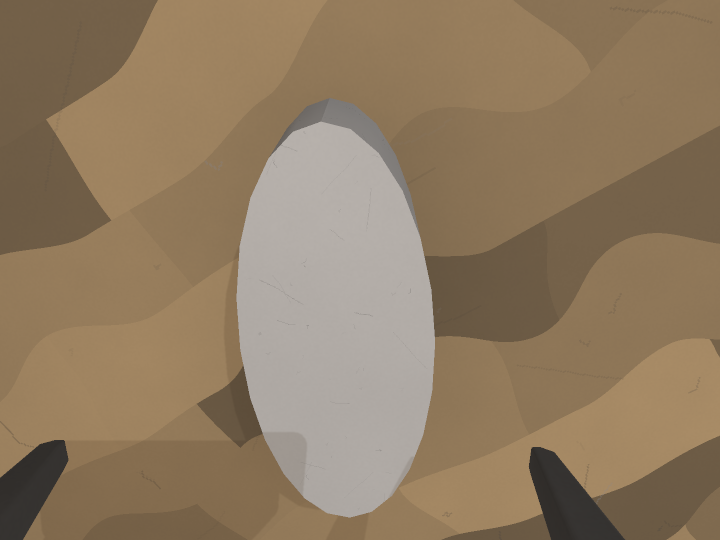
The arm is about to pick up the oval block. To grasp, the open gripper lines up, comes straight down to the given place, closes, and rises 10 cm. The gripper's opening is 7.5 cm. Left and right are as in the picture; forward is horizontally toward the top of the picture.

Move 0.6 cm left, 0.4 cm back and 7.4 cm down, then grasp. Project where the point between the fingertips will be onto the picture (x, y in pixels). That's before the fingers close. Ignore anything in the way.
[304, 289]

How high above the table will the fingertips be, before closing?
0.7 cm

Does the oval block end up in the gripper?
Yes.
